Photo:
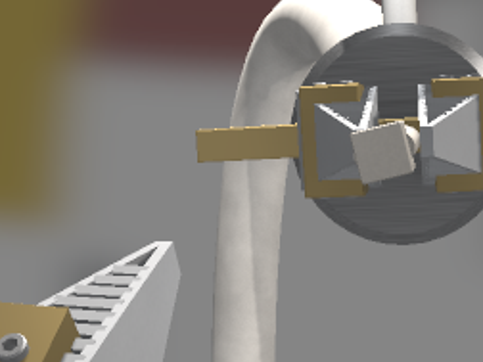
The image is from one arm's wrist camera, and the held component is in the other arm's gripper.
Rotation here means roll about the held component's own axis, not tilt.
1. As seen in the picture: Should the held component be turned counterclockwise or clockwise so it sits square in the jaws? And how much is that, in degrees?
11.2° clockwise

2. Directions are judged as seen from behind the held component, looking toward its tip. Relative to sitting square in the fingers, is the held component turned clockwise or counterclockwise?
clockwise

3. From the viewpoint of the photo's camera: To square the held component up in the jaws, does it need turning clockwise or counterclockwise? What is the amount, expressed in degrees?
11.2° clockwise

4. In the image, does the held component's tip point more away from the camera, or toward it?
toward
